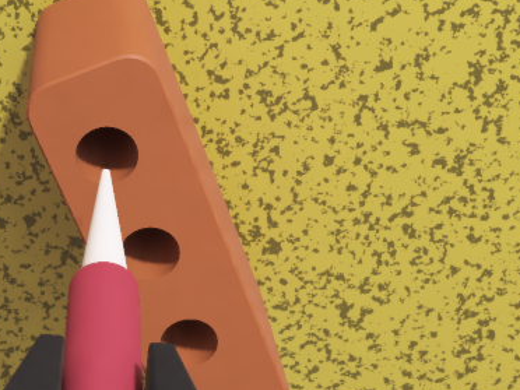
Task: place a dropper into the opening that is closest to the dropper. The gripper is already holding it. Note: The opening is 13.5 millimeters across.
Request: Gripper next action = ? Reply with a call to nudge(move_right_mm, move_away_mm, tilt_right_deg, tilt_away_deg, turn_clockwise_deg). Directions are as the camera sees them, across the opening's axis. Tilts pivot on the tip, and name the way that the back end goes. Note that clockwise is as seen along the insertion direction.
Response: nudge(0.4, 1.4, 2, 0, 0)

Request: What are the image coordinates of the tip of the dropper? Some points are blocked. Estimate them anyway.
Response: (105,172)

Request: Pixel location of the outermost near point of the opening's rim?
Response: (105,126)

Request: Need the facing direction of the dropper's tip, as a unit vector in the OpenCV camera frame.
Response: [0.04, -0.43, 0.90]

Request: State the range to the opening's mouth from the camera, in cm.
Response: 21.6 cm

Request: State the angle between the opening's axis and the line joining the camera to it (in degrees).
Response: 25

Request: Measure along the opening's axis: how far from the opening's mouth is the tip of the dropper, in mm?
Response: 11 mm

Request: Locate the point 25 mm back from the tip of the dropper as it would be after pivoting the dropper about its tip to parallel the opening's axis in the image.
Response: (109,234)

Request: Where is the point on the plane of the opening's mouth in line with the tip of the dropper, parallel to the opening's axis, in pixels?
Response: (104,150)
